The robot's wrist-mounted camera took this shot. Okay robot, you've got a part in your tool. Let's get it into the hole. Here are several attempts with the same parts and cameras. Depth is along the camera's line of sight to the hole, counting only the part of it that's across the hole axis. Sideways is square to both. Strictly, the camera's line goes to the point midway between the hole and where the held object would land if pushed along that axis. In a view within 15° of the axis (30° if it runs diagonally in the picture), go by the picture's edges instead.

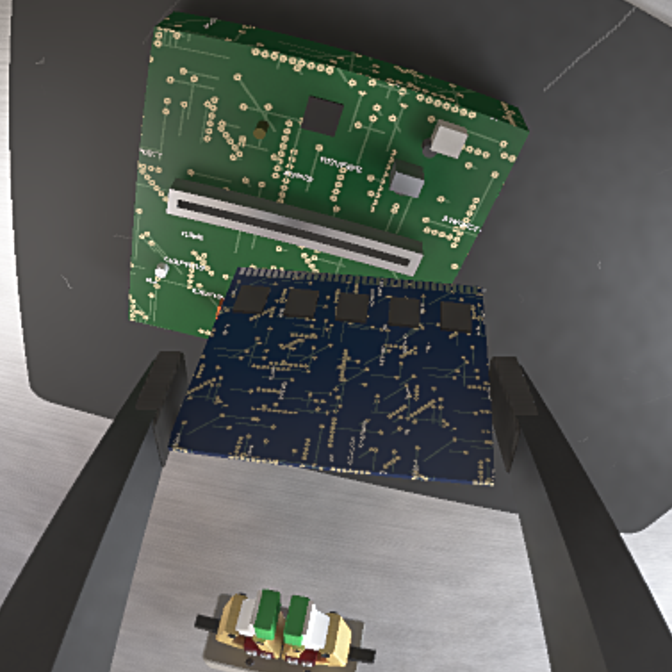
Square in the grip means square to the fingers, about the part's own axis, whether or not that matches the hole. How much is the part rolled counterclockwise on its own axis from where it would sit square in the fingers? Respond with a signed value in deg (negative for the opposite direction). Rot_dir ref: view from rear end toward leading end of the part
0
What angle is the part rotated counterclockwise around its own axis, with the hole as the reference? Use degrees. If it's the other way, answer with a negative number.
+16
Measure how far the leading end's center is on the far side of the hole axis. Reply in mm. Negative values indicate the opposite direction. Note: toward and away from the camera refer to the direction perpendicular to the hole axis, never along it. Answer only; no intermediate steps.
+4.0

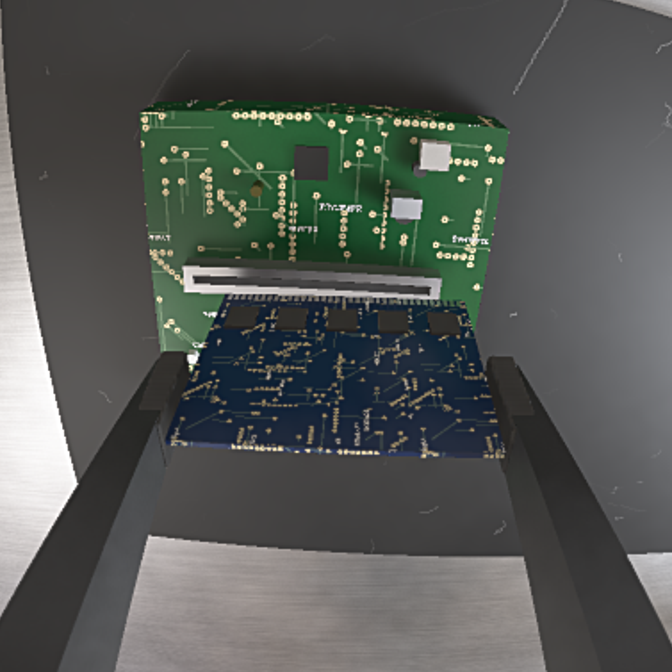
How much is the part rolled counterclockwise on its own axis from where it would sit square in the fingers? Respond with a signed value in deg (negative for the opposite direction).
0
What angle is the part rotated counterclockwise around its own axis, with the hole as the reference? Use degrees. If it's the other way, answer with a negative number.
+2
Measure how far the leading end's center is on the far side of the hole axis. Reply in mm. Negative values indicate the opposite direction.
+1.3

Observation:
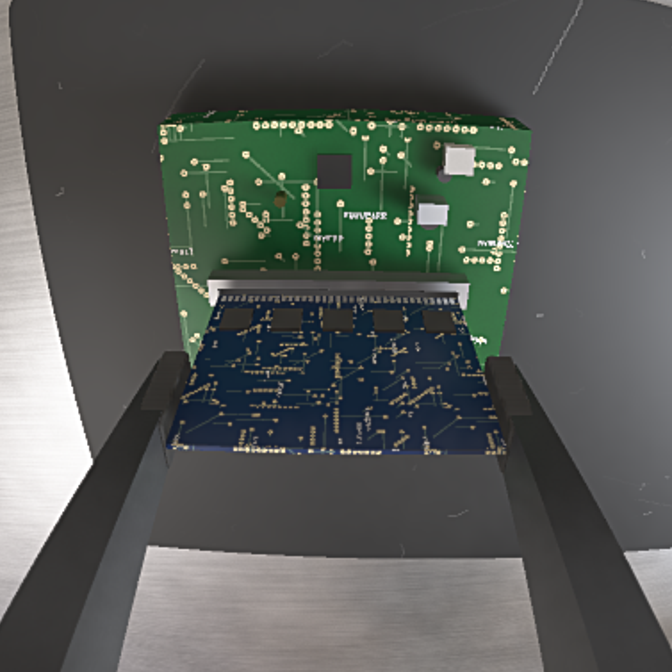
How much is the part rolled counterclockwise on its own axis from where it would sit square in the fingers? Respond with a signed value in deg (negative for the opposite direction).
0
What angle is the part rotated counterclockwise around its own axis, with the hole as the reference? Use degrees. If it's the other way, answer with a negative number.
0
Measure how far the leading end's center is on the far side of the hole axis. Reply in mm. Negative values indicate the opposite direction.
0.0

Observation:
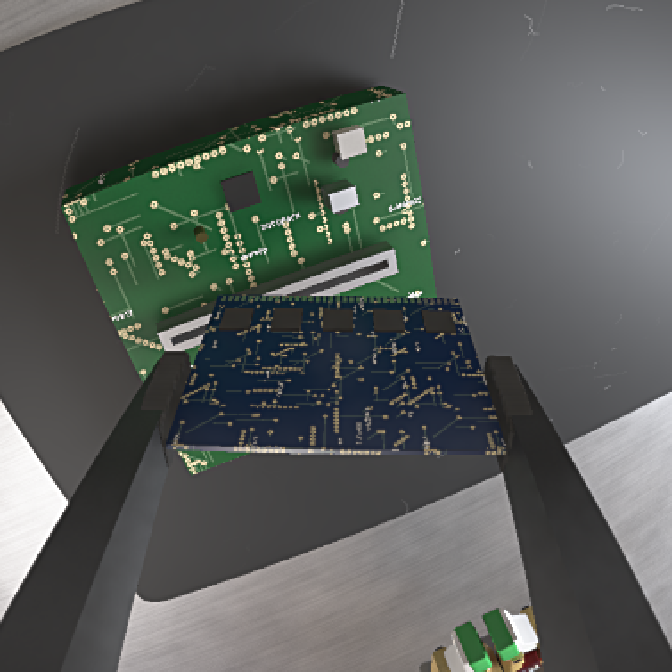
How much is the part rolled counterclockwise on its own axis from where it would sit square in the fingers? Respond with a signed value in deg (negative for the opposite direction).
0
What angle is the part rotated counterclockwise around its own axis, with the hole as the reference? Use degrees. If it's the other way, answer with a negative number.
-13

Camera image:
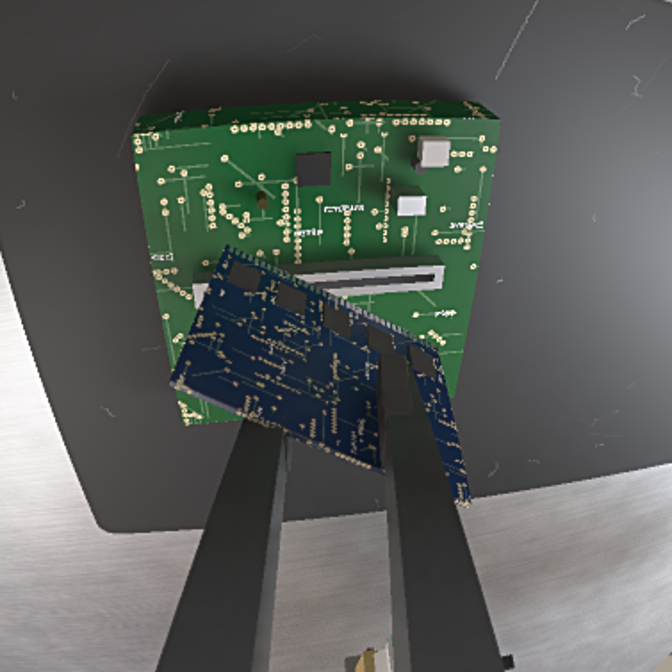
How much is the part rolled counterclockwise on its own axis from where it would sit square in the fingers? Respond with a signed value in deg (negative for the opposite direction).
-28
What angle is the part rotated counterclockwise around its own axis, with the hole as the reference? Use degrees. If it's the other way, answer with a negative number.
-28
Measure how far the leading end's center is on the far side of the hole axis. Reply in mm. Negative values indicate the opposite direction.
-0.6
